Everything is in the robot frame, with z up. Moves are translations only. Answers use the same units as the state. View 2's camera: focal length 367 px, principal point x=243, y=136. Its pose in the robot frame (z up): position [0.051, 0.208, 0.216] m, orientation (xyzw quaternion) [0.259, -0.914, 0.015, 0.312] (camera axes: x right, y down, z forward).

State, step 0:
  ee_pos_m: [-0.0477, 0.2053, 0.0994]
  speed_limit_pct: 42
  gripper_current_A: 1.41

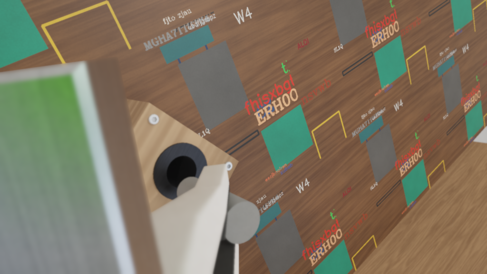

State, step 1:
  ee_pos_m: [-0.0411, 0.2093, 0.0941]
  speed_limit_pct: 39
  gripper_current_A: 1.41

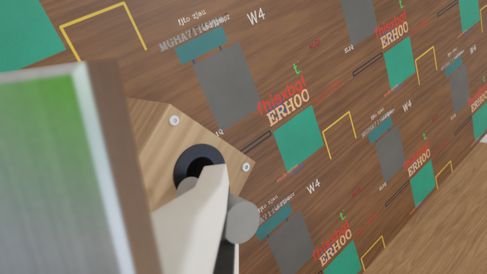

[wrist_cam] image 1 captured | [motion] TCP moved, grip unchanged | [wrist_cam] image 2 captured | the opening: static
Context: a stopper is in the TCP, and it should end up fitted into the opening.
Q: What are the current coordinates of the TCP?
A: [-0.0411, 0.2093, 0.0941]
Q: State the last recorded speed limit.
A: 39%
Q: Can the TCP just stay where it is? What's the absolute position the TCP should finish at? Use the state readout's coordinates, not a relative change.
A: [-0.0411, 0.2093, 0.0941]
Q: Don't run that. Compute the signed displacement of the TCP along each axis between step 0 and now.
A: [0.0066, 0.0040, -0.0053]
